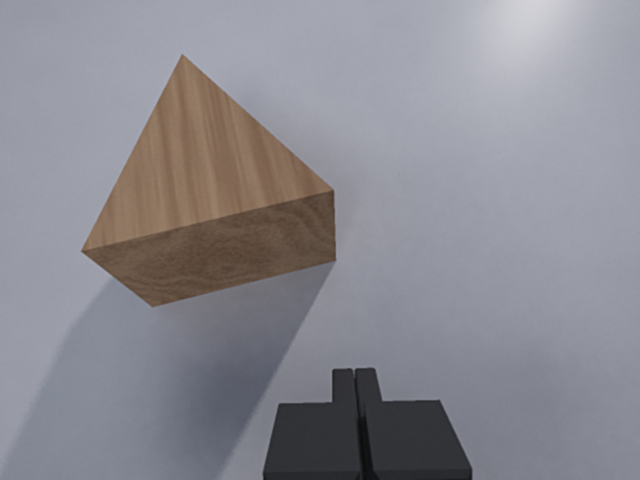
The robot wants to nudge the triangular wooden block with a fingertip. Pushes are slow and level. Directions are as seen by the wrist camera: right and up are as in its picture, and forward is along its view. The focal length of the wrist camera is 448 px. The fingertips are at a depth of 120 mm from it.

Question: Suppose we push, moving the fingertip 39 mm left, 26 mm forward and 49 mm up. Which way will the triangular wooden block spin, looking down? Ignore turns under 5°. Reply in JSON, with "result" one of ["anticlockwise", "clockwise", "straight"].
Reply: {"result": "straight"}

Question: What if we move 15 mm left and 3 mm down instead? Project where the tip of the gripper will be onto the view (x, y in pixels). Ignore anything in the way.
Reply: (299, 419)

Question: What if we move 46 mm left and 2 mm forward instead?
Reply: (186, 404)

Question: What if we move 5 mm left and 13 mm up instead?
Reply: (337, 357)
